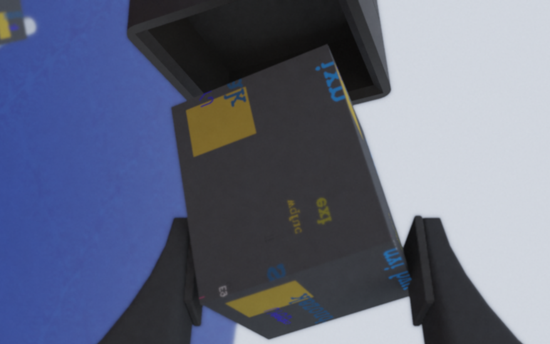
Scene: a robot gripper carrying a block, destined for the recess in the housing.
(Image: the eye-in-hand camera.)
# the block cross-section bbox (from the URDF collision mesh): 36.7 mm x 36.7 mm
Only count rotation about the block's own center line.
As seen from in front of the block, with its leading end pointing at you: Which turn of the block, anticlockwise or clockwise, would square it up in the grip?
anticlockwise
